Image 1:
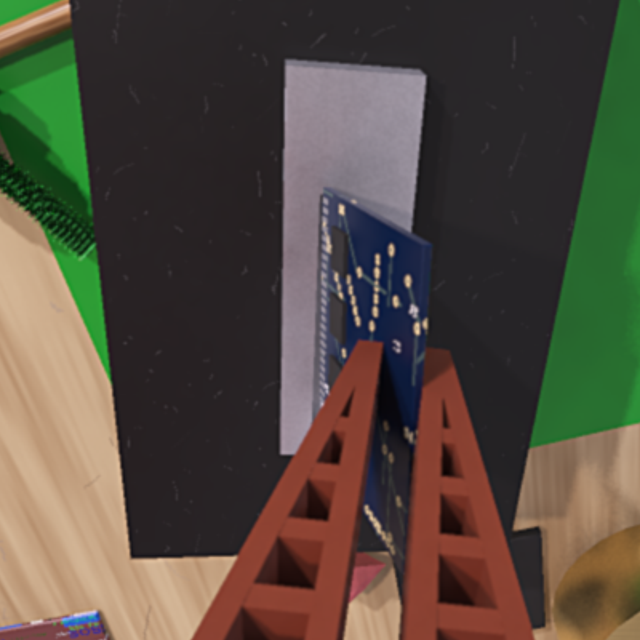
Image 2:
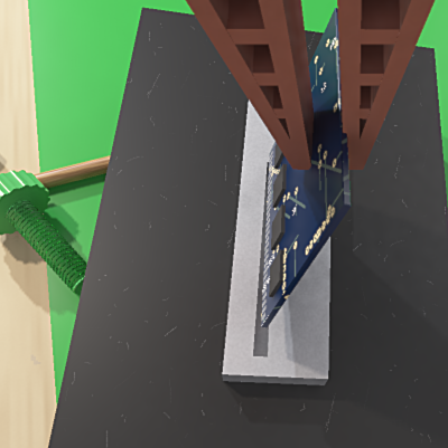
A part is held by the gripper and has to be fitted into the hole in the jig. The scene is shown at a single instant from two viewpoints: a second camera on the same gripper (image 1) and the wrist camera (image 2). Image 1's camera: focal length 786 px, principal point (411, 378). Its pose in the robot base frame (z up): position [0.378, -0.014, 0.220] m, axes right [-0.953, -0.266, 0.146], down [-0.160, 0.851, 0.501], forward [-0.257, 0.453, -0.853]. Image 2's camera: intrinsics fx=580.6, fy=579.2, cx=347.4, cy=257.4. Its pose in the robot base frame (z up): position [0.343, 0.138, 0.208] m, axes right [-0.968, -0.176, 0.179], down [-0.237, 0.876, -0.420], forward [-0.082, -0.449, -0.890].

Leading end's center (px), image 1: (324, 322)
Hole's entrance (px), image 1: (323, 326)
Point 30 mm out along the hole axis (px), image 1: (331, 391)
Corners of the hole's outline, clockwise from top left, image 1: (319, 194), (338, 195), (326, 436), (311, 436)
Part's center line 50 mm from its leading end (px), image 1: (405, 411)
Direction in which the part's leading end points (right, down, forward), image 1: [-0.38, -0.37, 0.85]
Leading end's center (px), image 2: (268, 232)
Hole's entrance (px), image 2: (267, 251)
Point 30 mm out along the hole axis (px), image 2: (274, 199)
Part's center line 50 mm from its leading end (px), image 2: (333, 110)
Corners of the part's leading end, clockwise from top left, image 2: (269, 155), (274, 157), (267, 324), (261, 323)
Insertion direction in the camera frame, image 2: [-0.18, 0.42, 0.89]
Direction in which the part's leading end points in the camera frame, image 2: [-0.39, 0.51, 0.77]
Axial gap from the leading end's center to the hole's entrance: 5.5 mm
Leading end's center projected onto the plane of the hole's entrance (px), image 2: (267, 241)
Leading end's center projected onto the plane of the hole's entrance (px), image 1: (322, 312)

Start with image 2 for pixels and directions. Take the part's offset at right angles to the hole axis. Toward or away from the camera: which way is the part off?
Away from the camera

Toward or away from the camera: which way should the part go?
Toward the camera

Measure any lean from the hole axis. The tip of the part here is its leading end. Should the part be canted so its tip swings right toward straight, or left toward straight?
Right

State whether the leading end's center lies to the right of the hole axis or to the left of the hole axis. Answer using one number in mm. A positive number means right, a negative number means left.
-0.5

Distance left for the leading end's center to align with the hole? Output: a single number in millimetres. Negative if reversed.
-0.5

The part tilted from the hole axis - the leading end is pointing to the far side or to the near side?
Near side

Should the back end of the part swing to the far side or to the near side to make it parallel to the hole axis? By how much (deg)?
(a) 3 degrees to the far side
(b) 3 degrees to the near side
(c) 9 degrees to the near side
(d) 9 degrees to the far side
c

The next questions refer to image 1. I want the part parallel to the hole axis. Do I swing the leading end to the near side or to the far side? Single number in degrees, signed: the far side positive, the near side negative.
-6
